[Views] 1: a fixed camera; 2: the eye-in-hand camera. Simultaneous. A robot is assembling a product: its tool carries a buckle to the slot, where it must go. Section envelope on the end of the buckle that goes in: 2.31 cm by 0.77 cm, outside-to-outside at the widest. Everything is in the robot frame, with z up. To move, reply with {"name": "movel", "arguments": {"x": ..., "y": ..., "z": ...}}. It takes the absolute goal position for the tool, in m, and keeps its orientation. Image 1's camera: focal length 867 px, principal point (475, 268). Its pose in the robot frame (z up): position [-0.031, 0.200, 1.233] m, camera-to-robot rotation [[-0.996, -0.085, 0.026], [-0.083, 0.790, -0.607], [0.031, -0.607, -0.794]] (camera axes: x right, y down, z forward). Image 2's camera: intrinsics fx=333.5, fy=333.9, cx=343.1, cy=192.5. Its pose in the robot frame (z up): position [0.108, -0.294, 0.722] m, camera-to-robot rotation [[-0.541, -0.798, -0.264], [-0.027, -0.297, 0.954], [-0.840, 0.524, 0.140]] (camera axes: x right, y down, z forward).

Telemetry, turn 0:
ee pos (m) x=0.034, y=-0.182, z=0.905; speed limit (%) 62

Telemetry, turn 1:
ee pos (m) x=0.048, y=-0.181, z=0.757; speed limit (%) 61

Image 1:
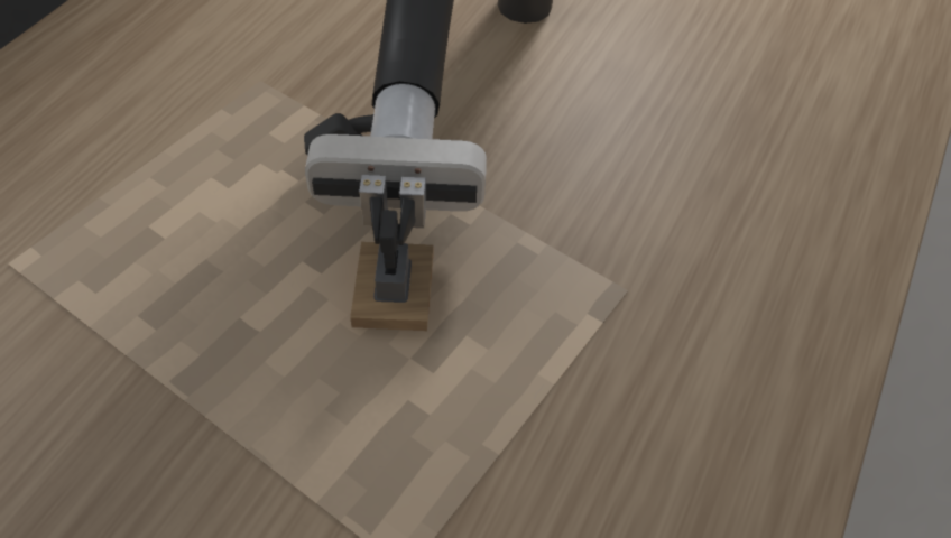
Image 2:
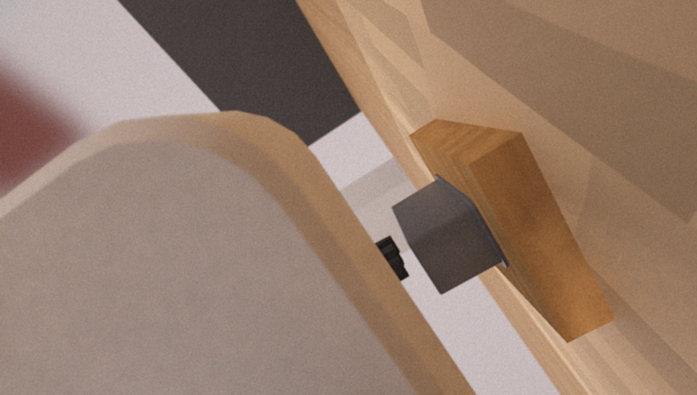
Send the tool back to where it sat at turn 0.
{"name": "movel", "arguments": {"x": 0.034, "y": -0.182, "z": 0.905}}
